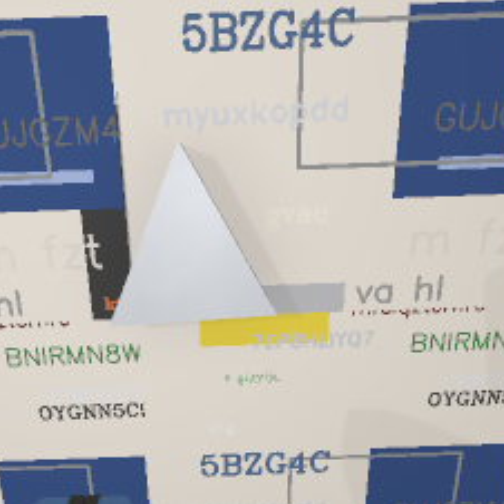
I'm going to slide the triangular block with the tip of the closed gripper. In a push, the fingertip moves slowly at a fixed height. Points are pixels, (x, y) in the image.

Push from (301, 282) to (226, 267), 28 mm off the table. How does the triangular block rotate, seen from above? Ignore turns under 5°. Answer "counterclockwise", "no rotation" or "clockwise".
clockwise
